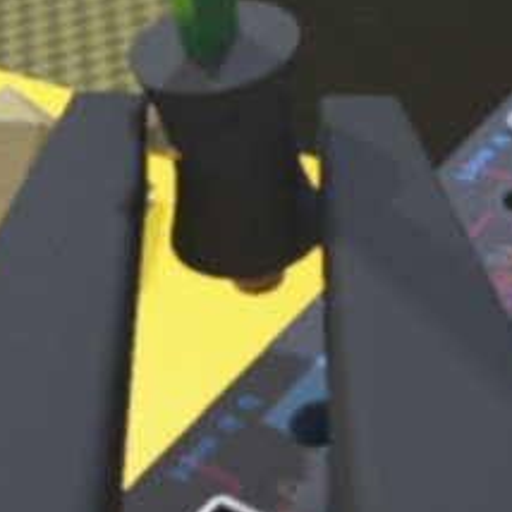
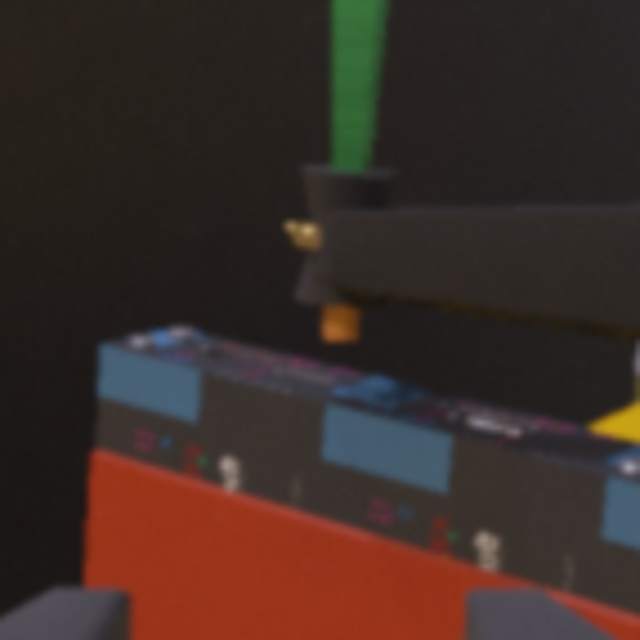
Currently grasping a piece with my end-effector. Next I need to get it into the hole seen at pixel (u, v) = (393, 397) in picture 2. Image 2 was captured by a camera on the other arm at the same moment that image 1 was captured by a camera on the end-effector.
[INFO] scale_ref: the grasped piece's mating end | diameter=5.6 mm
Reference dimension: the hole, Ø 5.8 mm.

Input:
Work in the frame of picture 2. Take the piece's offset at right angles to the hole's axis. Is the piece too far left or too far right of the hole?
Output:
left
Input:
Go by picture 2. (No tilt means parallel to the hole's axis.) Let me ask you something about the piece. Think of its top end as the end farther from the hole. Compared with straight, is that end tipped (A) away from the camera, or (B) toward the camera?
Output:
A
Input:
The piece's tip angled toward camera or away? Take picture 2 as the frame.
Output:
toward
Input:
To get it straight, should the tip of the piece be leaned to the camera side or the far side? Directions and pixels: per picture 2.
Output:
Lean it 2° to the far side.
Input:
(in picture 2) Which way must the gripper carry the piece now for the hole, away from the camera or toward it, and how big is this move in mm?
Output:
Away from the camera, 5 mm.
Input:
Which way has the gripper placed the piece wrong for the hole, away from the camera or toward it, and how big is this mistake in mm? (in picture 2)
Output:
Toward the camera, 5 mm.
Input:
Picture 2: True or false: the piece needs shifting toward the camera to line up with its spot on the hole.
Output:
False
